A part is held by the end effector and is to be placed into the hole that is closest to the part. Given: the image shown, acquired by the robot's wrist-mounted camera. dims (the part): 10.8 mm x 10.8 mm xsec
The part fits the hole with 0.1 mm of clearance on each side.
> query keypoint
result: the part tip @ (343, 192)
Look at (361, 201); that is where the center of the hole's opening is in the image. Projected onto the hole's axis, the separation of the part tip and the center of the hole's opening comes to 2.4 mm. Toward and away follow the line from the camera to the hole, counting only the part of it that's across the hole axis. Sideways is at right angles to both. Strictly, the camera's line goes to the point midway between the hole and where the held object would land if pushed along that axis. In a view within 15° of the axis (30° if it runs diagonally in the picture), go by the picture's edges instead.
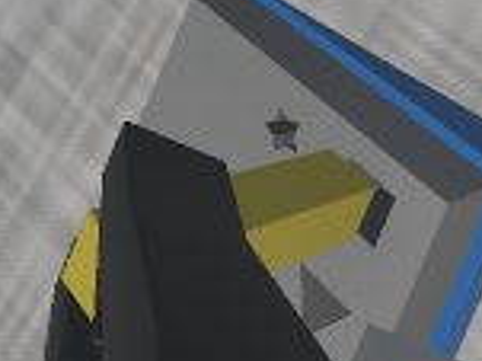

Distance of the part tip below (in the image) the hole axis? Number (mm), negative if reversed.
-2.4
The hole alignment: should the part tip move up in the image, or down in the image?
down
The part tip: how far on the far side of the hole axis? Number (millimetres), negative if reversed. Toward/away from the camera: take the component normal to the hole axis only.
1.8
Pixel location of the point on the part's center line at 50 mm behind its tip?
(183, 245)
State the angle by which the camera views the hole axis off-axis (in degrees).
31 degrees
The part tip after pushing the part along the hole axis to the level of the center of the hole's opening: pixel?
(349, 190)
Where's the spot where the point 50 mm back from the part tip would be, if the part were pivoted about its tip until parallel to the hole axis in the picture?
(183, 245)
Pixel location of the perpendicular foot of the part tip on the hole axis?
(355, 203)
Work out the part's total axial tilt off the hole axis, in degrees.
0 degrees
